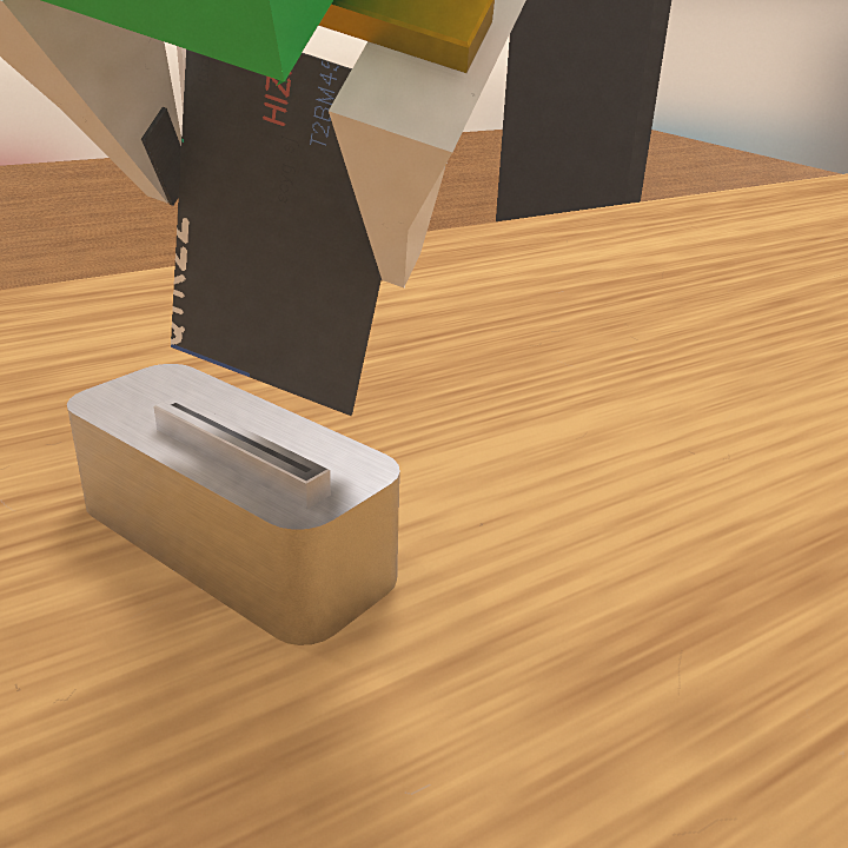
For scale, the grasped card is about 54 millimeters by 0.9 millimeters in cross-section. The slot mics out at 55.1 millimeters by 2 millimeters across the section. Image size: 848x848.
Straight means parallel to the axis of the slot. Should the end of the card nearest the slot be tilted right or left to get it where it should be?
right

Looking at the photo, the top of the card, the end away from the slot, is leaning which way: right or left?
right

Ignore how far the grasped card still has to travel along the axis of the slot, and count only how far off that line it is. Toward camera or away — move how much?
5.4 mm toward the camera.

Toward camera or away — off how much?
5.4 mm away from the camera.

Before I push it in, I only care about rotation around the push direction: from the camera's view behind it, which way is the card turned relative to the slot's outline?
Counterclockwise

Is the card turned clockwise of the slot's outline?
No.

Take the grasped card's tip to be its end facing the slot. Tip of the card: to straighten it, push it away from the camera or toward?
Toward

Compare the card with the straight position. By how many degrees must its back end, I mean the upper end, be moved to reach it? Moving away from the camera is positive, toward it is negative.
+10°
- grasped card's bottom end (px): (260, 380)
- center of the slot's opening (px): (236, 435)
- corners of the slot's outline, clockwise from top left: (170, 405), (176, 402), (311, 468), (305, 472)
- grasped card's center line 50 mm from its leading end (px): (282, 210)
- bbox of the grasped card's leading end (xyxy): [174, 347, 347, 414]
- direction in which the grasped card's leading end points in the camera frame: [-0.22, 0.79, 0.58]
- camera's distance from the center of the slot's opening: 23.5 cm
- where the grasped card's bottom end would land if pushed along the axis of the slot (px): (262, 423)
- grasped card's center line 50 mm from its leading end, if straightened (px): (248, 195)
